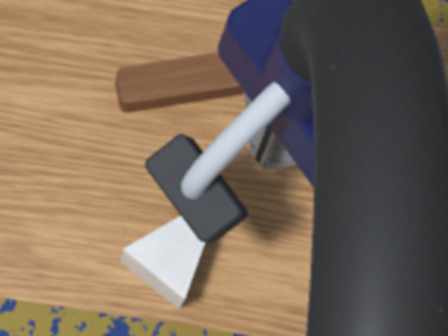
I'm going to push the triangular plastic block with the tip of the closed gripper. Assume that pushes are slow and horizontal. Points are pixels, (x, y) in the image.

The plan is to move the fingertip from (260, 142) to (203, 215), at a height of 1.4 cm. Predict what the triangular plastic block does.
It slides along with almost no turn.
